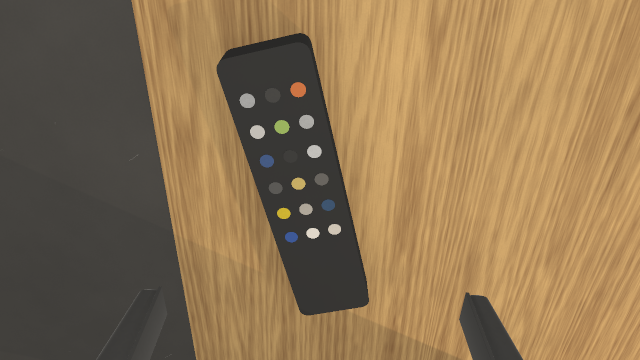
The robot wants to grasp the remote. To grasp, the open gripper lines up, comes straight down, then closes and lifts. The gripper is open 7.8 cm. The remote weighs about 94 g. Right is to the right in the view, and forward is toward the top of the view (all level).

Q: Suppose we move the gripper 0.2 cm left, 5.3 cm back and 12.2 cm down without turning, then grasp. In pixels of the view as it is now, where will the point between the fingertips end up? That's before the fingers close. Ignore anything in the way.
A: (313, 208)

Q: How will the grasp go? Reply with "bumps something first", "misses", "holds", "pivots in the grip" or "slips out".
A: holds
